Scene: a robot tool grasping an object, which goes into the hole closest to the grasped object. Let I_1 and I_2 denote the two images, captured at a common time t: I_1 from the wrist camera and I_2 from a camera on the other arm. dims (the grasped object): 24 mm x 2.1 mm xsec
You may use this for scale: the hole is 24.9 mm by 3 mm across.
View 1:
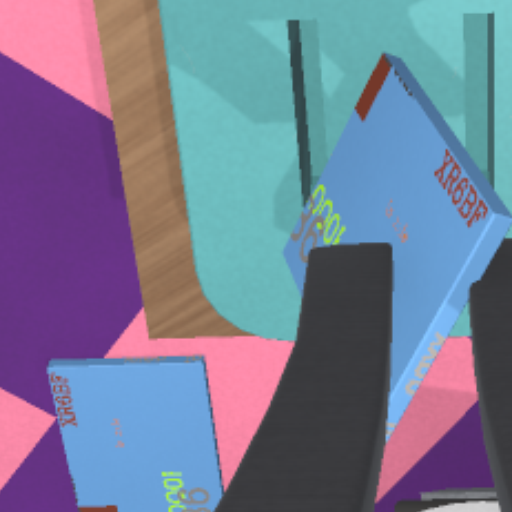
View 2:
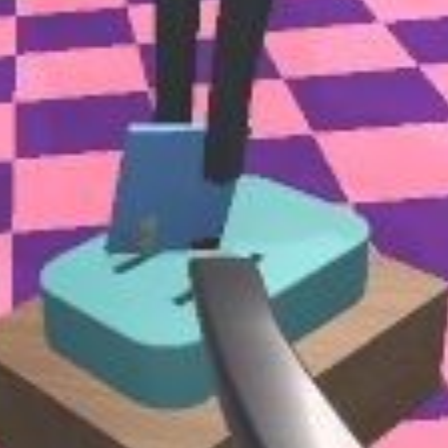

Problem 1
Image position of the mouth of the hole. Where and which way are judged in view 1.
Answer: (311,132)

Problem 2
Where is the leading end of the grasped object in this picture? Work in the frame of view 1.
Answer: (339,157)

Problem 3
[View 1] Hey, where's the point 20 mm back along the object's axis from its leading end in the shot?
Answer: (396,260)

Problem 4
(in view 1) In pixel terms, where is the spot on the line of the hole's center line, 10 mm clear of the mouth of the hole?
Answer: (305,182)

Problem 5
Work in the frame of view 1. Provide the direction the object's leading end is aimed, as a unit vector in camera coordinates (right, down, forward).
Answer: [-0.28, -0.52, 0.81]

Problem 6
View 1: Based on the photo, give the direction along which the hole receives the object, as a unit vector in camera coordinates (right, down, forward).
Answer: [0.02, -0.55, 0.84]

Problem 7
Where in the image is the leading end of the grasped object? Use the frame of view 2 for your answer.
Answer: (161,249)

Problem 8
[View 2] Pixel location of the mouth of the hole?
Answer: (158,249)

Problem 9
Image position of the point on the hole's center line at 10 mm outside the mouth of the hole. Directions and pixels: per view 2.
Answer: (156,208)

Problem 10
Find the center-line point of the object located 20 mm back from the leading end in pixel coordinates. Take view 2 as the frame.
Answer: (179,175)

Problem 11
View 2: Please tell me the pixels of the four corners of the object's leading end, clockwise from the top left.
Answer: (104,248), (215,242), (218,249), (106,255)

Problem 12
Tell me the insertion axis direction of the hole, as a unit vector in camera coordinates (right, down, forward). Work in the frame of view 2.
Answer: [0.09, 0.85, 0.52]

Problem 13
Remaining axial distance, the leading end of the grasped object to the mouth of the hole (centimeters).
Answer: 0.2 cm

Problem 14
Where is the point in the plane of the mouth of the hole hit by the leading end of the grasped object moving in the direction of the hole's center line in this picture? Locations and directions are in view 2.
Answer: (162,257)

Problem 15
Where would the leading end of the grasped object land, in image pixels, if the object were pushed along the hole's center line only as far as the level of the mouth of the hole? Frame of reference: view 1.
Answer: (340,147)

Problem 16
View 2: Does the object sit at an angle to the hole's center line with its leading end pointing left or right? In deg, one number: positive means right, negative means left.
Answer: -11

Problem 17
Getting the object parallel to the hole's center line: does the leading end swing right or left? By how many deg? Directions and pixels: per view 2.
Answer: 11 degrees right

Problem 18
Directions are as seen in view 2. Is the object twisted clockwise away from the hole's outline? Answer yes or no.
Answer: Yes

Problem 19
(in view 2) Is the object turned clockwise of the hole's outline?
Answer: Yes.

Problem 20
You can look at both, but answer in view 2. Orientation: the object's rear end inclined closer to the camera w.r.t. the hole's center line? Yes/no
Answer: yes

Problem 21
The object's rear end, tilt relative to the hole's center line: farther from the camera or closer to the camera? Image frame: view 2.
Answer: closer

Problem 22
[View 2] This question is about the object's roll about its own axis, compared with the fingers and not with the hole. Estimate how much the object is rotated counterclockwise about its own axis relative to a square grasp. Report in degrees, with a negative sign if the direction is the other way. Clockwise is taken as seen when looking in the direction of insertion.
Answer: -30

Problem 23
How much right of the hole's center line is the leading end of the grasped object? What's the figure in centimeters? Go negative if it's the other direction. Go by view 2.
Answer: 0.1

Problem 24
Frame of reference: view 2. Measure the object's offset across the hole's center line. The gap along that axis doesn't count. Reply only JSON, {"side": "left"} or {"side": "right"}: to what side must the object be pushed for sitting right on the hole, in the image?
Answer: {"side": "left"}

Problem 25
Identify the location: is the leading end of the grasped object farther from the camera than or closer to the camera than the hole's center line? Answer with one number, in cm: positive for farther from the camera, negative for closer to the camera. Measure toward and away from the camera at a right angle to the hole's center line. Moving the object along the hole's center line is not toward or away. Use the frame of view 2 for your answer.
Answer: -0.3

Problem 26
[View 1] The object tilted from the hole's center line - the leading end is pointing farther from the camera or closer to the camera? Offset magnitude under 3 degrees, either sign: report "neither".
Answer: neither
